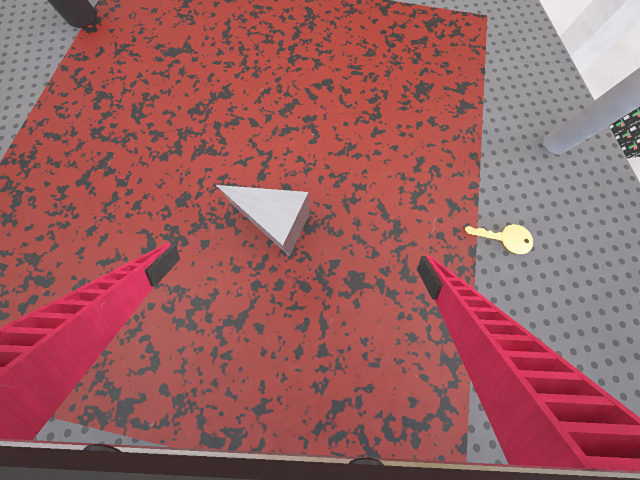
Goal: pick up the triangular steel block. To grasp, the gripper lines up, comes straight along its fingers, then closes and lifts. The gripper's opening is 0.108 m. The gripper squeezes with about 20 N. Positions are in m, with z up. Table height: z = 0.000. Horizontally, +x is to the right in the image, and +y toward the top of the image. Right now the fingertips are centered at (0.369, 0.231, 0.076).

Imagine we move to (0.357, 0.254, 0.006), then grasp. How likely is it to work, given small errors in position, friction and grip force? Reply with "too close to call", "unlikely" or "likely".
too close to call

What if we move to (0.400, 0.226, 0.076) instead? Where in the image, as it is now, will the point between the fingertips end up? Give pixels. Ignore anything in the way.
(369, 267)

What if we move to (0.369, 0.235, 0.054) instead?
(301, 257)

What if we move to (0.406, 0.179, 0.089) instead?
(399, 397)

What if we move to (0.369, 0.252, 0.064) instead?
(301, 221)
